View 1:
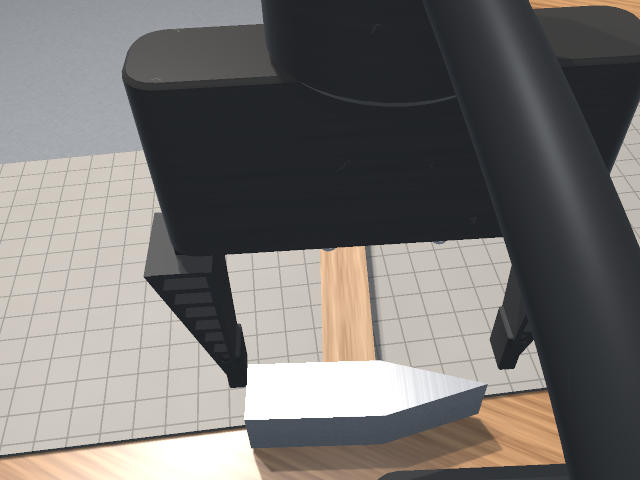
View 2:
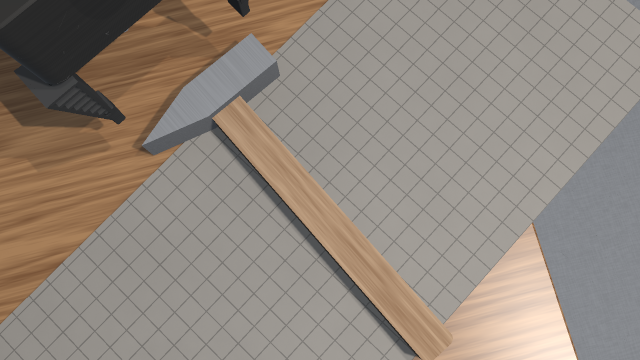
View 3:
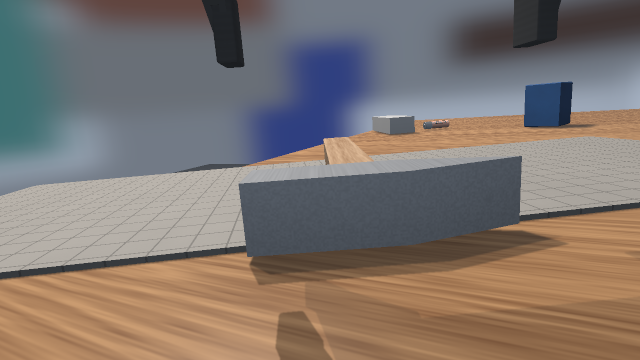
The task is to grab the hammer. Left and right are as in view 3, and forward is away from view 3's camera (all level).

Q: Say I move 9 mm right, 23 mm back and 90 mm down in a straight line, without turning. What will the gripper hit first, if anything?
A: The table
